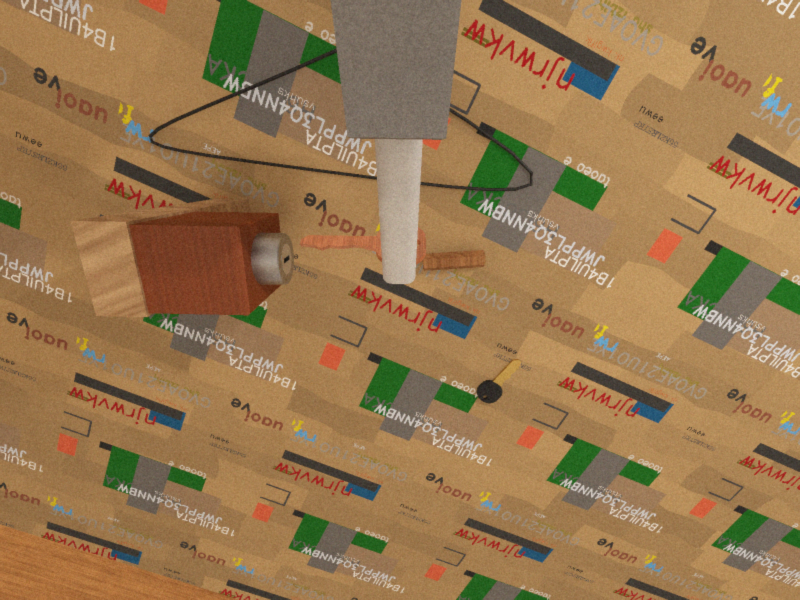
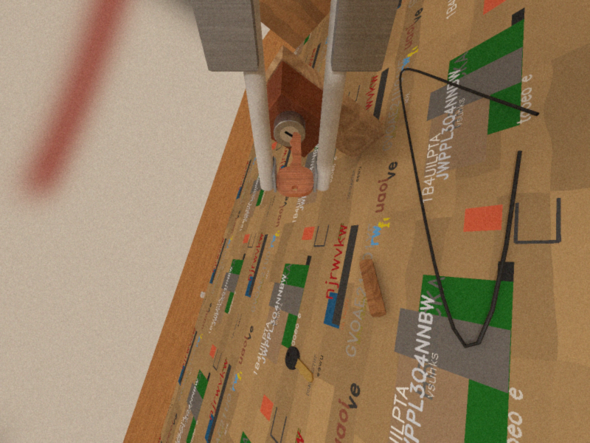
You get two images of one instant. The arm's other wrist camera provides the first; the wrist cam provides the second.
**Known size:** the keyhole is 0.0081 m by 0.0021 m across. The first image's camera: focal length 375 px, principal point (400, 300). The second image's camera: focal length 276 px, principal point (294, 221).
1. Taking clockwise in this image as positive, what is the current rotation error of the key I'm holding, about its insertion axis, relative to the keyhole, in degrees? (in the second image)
-36°

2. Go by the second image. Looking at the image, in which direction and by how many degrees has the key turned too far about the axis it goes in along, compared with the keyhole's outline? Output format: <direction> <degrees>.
counterclockwise 36

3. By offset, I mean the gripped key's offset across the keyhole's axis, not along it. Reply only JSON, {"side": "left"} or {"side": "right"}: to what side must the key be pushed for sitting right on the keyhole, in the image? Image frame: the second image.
{"side": "left"}

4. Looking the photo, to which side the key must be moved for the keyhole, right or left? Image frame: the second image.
Left

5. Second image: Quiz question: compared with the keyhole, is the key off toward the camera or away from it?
Toward it
